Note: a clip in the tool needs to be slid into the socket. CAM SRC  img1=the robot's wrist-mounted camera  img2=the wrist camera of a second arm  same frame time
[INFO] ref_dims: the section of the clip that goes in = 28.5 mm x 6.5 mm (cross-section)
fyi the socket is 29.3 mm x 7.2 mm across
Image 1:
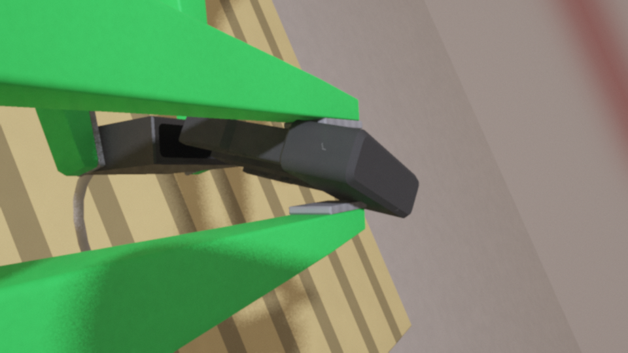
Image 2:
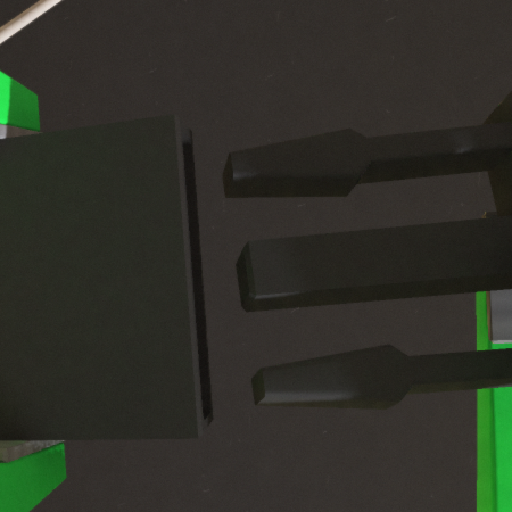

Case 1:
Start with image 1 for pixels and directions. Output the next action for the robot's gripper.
Swing the clip's rear end 14 degrees toward the top of the picture, pivoting on its leading end. Roll it 16 degrees anticlockwise, as seen from its rear end. Move the clip 0.10 cm toward the top of the picture and 0.07 cm further from the camera. Then push it straight in.

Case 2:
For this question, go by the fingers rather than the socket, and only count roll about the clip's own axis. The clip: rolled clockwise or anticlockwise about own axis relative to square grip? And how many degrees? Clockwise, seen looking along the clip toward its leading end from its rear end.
18 degrees clockwise
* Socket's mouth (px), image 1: (208, 143)
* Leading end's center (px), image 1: (221, 145)
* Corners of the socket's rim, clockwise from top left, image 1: (158, 122), (248, 131), (249, 159), (160, 157)
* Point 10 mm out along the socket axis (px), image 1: (241, 138)
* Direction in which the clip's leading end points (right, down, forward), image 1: [-0.83, -0.19, 0.52]
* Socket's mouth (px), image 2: (197, 275)
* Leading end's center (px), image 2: (242, 277)
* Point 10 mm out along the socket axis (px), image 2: (299, 267)
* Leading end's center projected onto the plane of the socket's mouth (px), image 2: (198, 281)
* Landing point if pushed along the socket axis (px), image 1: (207, 147)

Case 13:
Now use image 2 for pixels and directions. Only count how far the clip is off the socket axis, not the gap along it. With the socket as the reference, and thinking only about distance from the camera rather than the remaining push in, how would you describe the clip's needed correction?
Closer to the camera

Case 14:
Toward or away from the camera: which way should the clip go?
Toward the camera
